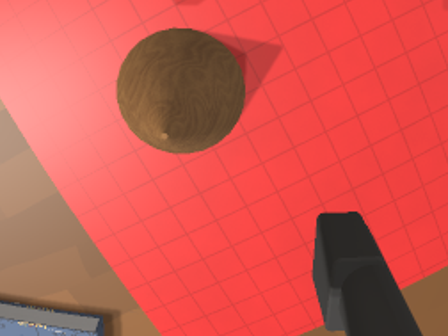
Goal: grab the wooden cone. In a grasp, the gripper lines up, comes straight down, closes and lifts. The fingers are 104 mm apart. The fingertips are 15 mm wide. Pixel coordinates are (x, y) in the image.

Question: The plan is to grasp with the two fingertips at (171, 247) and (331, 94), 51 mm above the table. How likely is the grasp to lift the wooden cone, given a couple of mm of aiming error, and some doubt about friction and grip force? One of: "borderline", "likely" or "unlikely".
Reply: unlikely
